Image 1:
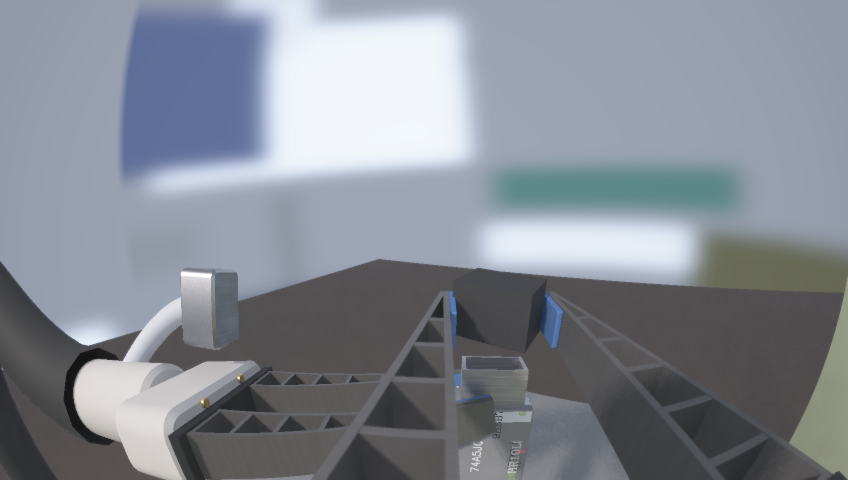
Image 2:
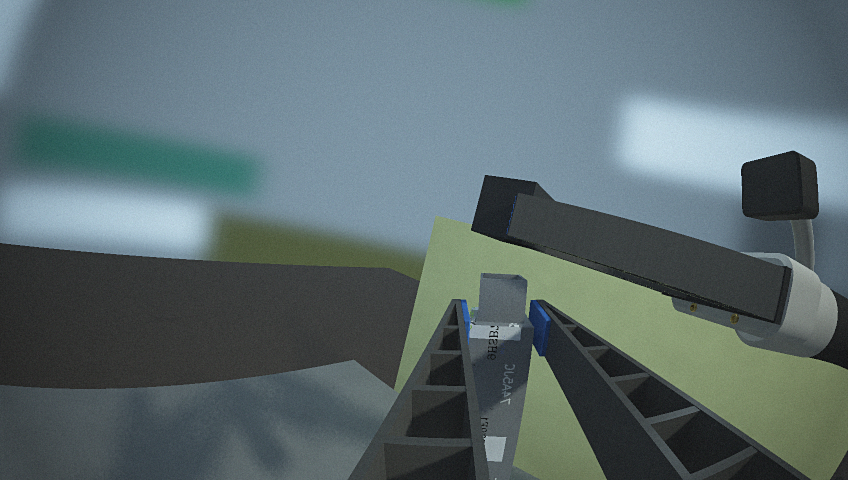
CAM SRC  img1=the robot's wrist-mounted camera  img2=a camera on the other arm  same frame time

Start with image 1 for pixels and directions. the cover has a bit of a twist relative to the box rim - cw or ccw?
cw
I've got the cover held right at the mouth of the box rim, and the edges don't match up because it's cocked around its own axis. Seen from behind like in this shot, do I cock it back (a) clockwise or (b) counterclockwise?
b
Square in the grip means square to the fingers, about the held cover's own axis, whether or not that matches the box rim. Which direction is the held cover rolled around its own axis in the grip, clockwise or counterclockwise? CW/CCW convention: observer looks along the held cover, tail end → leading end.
clockwise
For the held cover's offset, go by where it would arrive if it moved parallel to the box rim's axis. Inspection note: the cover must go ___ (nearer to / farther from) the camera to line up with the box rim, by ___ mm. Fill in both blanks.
Farther from, 2.6 mm
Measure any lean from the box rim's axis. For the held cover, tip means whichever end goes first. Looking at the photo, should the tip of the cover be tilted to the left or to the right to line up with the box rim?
To the right.
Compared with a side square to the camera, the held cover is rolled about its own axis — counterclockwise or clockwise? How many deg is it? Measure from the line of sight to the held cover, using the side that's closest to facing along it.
19.7 degrees clockwise
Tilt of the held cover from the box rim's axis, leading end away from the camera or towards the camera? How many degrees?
12.2 degrees away
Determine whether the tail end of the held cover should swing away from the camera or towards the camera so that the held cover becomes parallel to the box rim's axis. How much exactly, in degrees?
12.2 degrees away
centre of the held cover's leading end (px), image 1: [497, 333]
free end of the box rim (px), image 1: [493, 363]
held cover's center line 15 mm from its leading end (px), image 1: [500, 297]
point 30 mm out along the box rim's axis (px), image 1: [498, 291]
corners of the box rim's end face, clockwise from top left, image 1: [462, 355], [521, 356], [528, 370], [462, 369]
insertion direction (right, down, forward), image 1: [-0.03, 1.00, -0.03]
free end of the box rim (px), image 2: [502, 276]
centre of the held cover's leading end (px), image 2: [510, 242]
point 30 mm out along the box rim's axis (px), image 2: [505, 201]
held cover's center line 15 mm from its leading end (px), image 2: [519, 206]
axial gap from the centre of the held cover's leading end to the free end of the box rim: 13.8 mm
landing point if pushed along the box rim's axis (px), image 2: [508, 276]
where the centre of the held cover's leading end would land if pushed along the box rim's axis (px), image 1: [494, 365]
